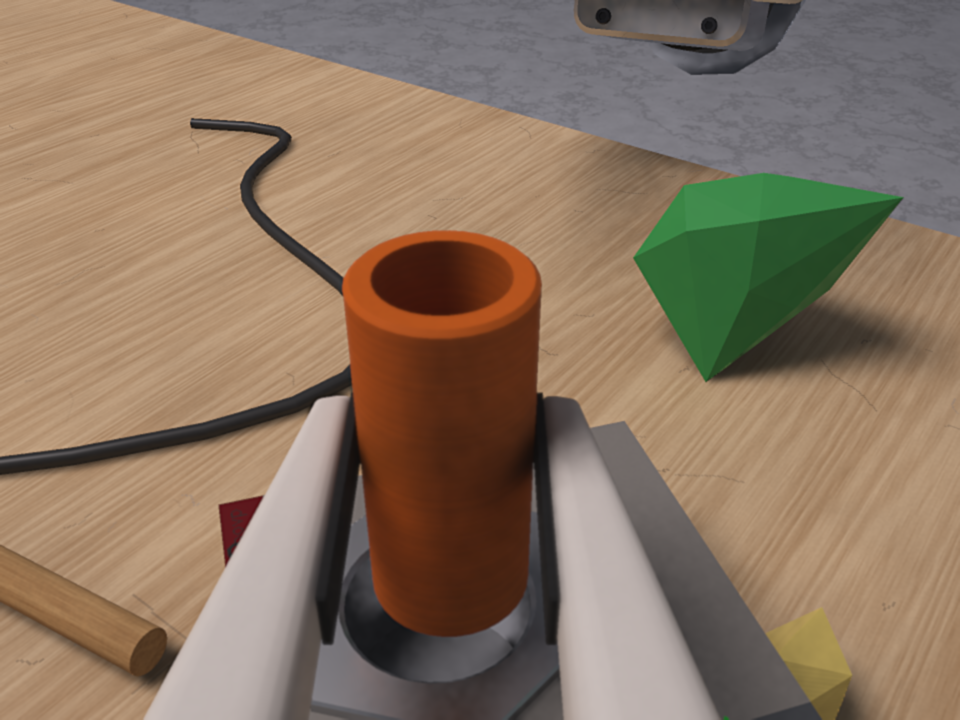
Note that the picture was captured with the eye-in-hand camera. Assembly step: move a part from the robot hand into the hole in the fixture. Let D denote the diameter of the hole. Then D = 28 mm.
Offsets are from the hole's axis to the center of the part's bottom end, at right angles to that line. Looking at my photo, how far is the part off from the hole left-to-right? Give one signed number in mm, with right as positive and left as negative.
+2.1 mm

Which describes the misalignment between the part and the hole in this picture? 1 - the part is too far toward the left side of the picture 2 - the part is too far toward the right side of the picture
2

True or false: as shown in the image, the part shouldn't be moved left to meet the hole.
False

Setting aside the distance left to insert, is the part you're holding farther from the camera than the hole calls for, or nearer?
Nearer
